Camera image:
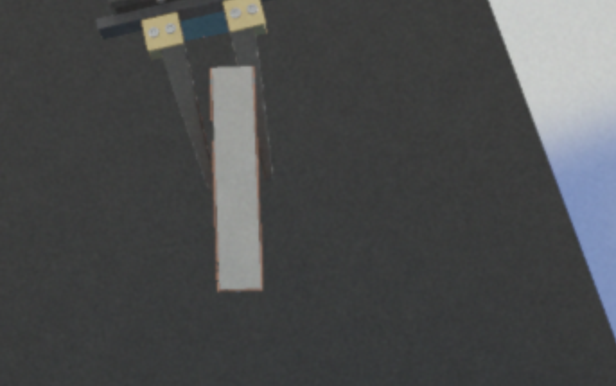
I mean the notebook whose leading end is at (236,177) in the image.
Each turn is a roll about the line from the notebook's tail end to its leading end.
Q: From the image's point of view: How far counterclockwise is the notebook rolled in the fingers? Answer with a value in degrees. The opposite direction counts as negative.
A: -11

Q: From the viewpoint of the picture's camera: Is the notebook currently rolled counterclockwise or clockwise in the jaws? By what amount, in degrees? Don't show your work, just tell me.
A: clockwise, 11°

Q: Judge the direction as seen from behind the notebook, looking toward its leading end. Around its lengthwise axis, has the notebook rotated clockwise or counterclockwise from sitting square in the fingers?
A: counterclockwise

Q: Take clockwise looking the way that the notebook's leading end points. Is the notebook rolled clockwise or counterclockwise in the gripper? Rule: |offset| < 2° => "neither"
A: counterclockwise
